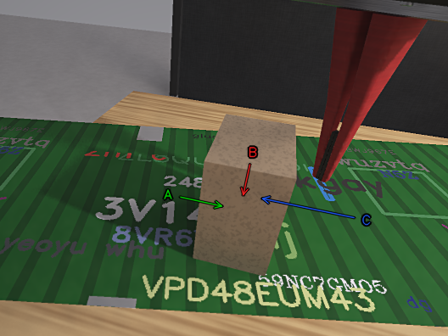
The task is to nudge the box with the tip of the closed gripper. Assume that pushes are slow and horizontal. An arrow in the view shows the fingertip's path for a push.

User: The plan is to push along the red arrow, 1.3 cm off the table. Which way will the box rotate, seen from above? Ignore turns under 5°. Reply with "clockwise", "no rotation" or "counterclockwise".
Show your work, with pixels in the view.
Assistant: The push goes from (250, 164) to (243, 194).
In the view, it goes mostly down.
The center of mass is at (244, 191). Projected to the push's height, it's at (239, 216).
The push's line passes through the center of mass.
Pushing down, through the center of mass, slides it with almost no turn.
Answer: no rotation
